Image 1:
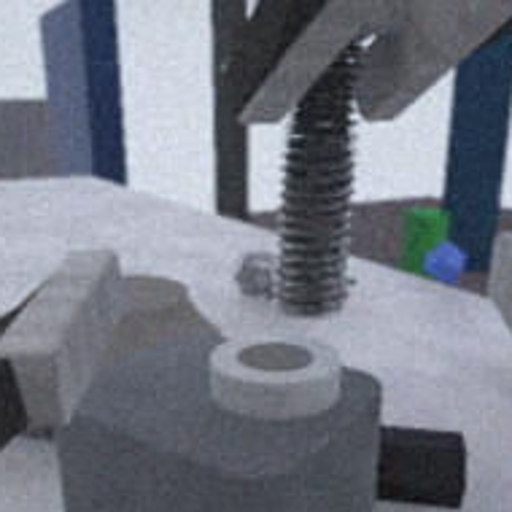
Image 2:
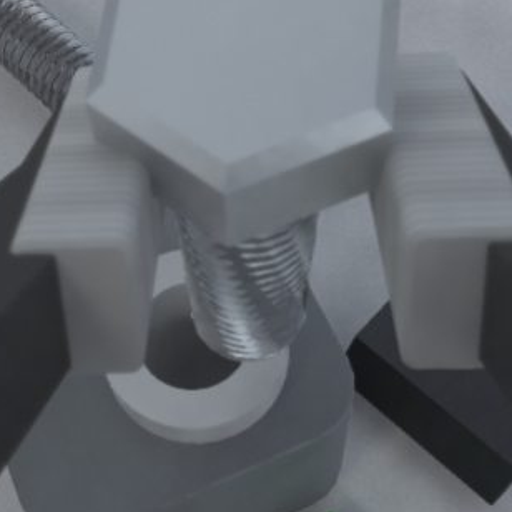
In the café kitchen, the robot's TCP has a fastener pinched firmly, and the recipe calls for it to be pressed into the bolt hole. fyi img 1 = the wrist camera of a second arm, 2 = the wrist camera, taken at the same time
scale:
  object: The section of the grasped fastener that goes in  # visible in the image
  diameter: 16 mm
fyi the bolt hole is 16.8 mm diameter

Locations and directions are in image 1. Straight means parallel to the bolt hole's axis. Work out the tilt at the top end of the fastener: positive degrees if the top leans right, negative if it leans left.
+3°
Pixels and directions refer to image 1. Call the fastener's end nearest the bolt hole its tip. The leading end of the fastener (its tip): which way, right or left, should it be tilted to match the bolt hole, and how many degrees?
Right, 3°
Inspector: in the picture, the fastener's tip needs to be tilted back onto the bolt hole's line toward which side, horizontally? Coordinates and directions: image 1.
Right
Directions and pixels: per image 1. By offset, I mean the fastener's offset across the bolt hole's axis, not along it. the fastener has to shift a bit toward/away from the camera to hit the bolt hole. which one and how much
toward, 4.8 mm
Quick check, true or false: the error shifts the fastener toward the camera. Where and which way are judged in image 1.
False
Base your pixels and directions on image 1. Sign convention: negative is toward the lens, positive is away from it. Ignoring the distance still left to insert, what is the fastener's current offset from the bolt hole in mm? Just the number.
4.8
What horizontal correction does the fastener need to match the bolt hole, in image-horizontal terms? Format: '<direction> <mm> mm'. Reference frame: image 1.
left 6.8 mm
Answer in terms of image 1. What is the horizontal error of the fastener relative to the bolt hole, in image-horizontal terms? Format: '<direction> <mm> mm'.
right 6.8 mm
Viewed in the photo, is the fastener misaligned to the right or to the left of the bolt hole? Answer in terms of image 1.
Right
